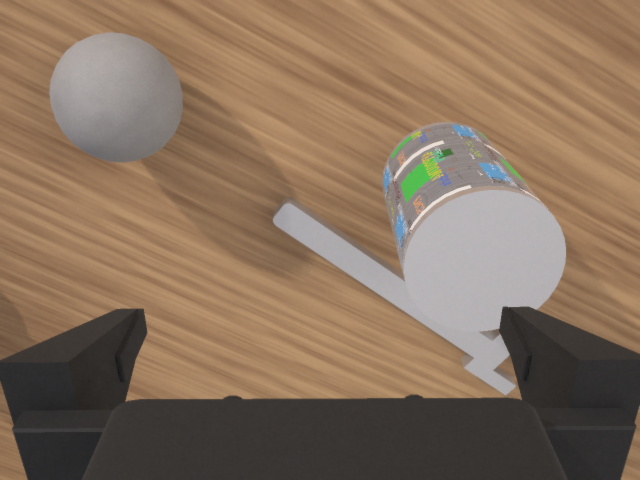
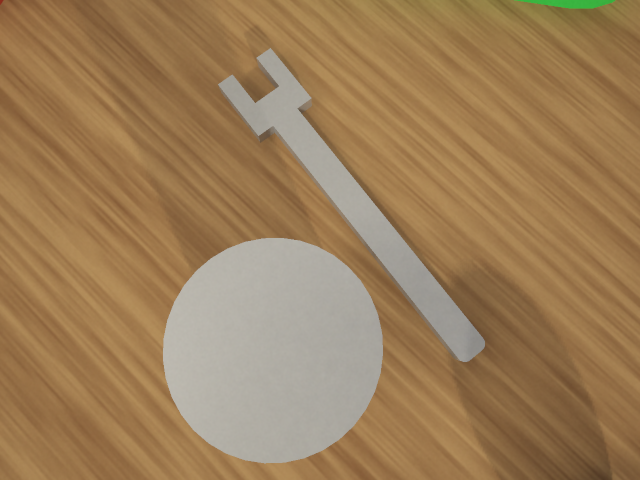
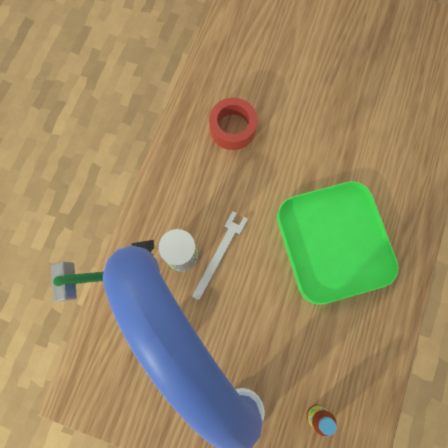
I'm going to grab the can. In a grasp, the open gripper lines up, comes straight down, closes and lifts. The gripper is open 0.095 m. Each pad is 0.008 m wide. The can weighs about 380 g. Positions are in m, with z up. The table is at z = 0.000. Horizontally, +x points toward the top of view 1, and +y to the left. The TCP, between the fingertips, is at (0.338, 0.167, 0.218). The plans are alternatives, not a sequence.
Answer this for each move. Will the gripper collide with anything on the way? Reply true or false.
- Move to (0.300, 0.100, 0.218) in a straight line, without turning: false
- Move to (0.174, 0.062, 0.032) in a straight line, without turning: false
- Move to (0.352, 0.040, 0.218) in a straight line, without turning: false
